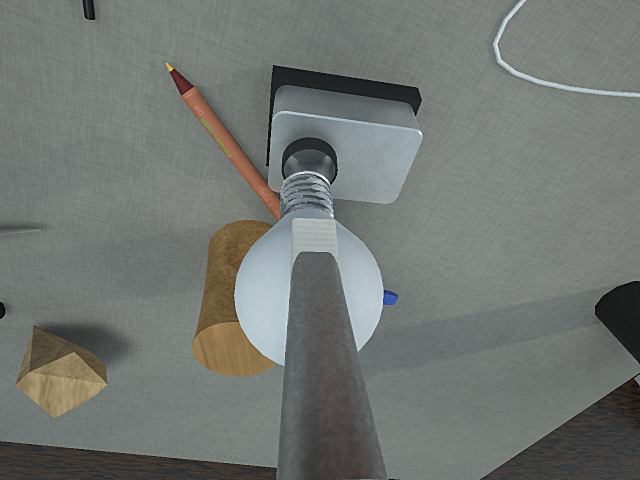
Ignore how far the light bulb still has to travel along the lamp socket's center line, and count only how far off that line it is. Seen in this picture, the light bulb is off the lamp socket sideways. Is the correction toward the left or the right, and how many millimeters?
Toward the right, 1.8 mm
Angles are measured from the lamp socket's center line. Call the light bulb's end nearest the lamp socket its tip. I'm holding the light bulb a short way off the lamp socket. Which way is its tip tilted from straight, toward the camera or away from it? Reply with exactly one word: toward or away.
toward
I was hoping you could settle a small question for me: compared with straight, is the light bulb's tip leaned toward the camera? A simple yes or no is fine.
Yes
